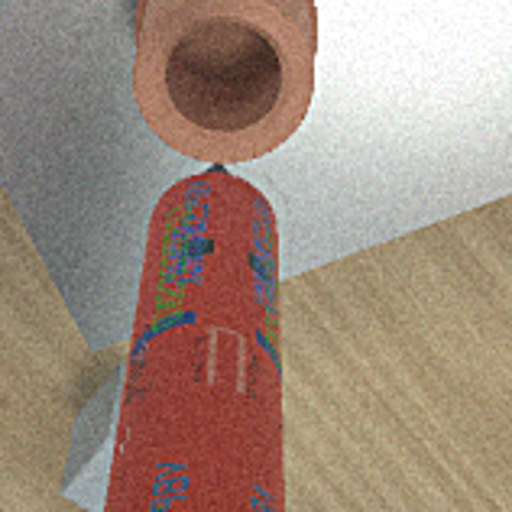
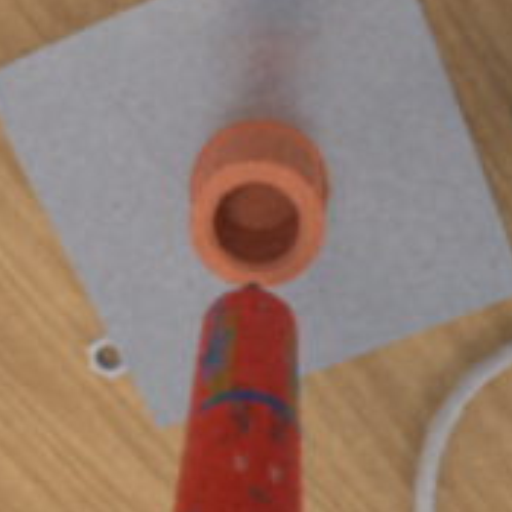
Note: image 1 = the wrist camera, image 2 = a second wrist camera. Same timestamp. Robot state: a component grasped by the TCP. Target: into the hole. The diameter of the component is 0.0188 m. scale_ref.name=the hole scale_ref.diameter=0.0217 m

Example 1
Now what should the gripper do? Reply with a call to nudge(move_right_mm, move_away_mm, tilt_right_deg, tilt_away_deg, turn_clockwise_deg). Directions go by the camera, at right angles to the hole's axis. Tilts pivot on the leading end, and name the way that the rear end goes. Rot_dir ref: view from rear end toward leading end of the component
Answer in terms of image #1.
nudge(0.0, -0.8, 0, 0, 0)
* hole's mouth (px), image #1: [223, 80]
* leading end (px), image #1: [217, 168]
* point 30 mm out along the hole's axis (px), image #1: [219, 140]
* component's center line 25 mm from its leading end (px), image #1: [213, 235]
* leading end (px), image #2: [252, 285]
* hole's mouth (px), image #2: [256, 226]
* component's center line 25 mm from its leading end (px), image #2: [249, 335]
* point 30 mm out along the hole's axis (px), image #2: [253, 271]
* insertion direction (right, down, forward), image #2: [-0.03, -0.39, 0.92]
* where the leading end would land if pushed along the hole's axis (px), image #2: [256, 222]
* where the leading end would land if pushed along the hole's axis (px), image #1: [223, 84]
